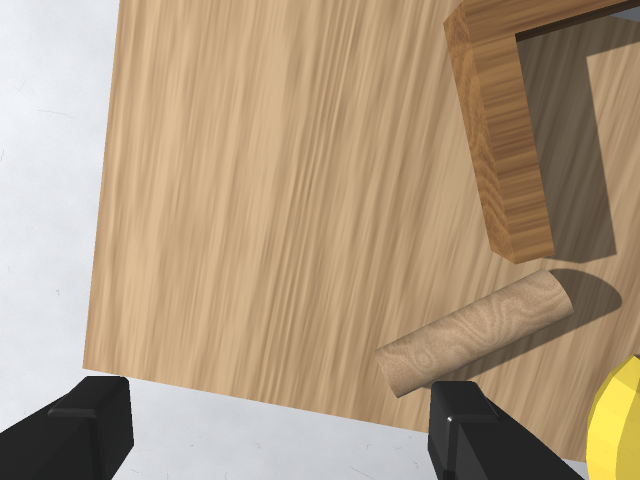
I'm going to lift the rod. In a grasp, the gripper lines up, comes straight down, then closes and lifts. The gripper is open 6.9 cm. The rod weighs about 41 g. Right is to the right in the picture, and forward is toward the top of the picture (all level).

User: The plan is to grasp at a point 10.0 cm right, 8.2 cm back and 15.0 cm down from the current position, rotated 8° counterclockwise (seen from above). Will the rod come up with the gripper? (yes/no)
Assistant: no
